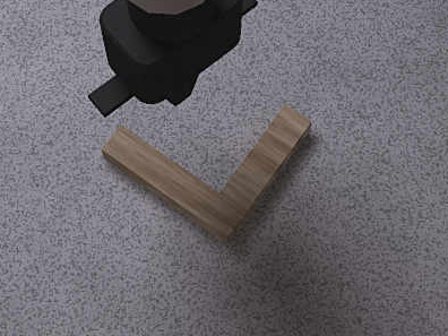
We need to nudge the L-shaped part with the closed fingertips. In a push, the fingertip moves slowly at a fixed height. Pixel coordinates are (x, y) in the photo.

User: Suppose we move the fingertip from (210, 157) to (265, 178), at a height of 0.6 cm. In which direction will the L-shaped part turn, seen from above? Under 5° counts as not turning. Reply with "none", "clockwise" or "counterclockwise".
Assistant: clockwise
